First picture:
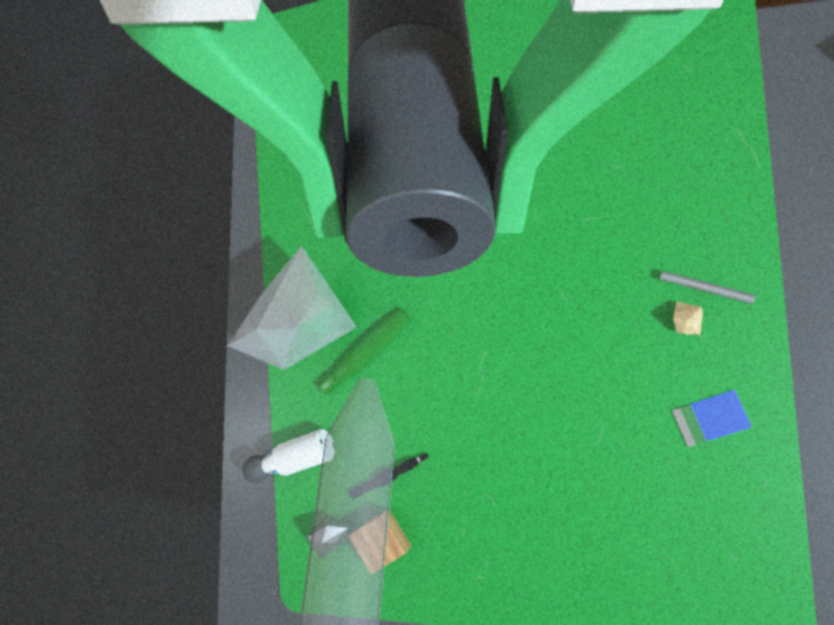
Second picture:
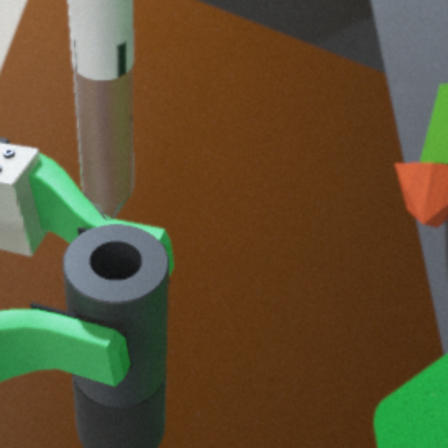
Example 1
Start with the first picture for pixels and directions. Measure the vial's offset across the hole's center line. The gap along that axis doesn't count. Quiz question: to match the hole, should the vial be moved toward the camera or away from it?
Toward it
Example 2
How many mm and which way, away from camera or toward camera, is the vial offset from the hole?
4 mm away from the camera.
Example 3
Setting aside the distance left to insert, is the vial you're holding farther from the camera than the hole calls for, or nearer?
Farther
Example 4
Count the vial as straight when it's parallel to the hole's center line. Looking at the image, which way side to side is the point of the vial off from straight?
Right
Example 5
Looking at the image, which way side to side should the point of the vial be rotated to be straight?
Left
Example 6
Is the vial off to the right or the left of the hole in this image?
The left
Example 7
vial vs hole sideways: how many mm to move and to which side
10 mm, right
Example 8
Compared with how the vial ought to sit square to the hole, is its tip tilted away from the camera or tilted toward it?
Toward it
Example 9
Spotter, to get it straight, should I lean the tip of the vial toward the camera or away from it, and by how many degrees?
Away from the camera, 3°
